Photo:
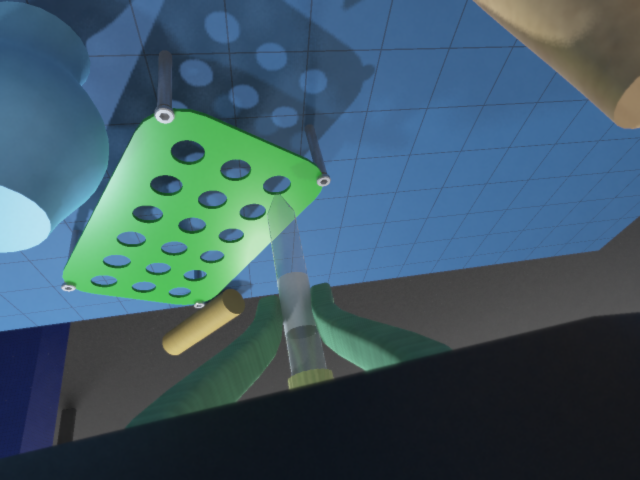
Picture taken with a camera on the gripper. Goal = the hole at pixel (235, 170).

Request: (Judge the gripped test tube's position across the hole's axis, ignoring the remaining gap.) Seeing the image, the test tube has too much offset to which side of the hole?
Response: The right
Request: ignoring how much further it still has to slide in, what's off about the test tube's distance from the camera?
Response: it's too close
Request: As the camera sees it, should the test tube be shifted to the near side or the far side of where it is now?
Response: the far side
